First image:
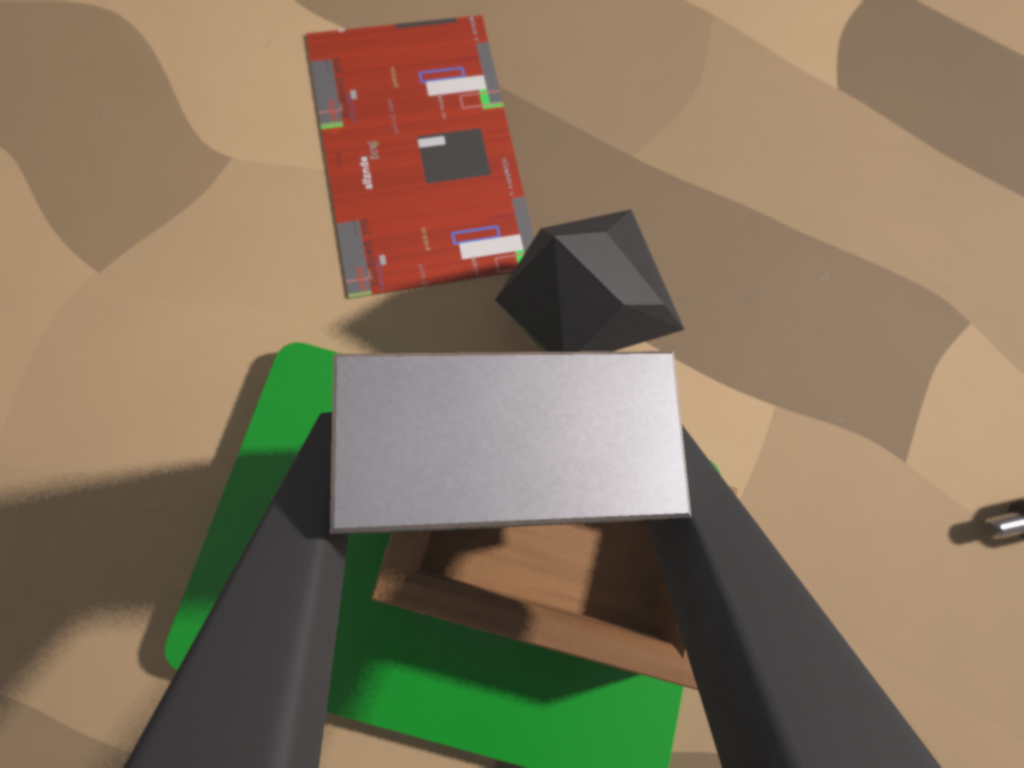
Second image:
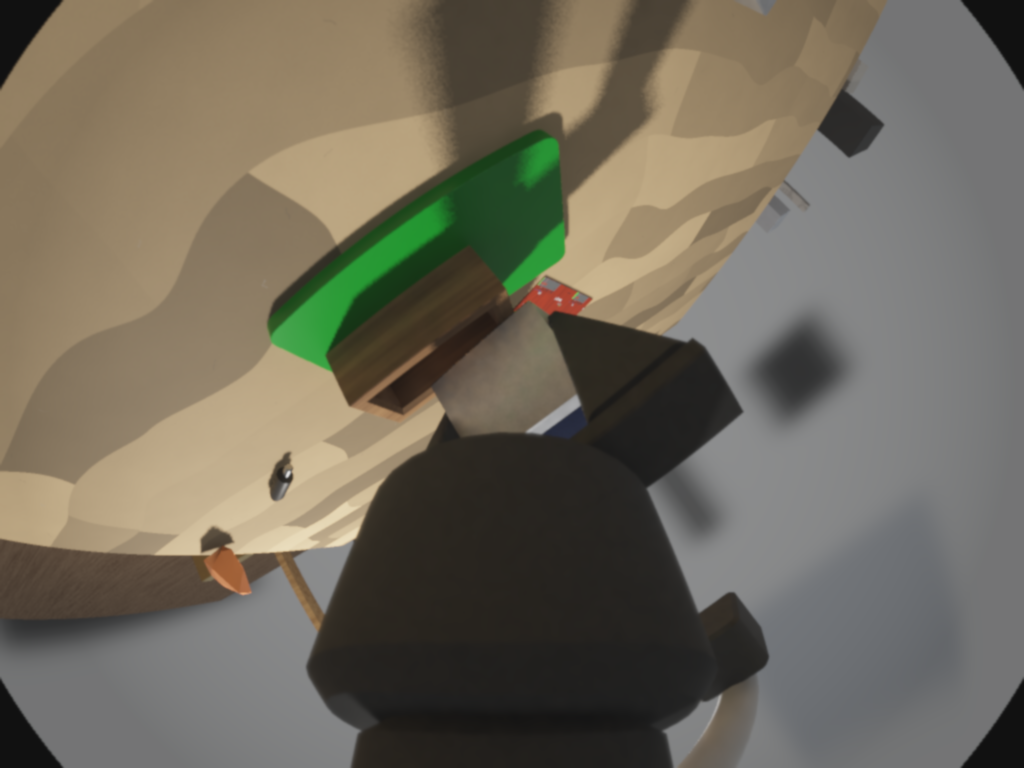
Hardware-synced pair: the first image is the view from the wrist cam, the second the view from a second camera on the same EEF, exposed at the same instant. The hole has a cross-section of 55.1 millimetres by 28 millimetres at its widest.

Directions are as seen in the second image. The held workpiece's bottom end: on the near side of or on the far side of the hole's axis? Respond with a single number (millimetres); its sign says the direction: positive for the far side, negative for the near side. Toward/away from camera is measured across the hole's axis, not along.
10.2
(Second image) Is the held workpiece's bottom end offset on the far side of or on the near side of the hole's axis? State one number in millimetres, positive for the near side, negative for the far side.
-10.2
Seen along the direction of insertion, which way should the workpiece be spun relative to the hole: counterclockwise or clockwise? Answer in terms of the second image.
It should be spun clockwise.
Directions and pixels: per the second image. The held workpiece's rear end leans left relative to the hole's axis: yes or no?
Yes
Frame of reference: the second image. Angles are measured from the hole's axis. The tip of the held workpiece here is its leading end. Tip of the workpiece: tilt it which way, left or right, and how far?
2° to the left
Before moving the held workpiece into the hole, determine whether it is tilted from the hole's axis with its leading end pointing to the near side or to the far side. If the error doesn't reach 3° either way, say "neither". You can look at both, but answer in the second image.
neither
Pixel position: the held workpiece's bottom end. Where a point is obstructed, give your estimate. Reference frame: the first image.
[489, 464]
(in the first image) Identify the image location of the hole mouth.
[562, 541]
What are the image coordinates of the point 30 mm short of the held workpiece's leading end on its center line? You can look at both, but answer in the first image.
[506, 444]
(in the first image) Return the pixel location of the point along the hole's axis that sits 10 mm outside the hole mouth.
[571, 541]
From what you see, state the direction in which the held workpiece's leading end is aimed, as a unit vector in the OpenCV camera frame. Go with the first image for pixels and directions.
[-0.13, 0.22, 0.97]
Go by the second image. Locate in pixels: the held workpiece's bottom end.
[491, 348]
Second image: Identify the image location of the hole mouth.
[444, 365]
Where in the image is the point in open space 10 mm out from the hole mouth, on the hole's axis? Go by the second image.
[457, 385]
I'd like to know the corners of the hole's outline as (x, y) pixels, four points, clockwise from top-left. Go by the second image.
[373, 399], [494, 309], [507, 337], [405, 412]
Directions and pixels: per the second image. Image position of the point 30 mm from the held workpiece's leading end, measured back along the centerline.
[530, 407]
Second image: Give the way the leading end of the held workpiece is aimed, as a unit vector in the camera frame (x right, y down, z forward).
[-0.53, -0.80, 0.27]
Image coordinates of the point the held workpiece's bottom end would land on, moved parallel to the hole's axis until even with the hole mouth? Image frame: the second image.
[489, 346]
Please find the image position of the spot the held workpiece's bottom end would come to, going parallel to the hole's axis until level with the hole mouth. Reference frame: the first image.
[489, 464]
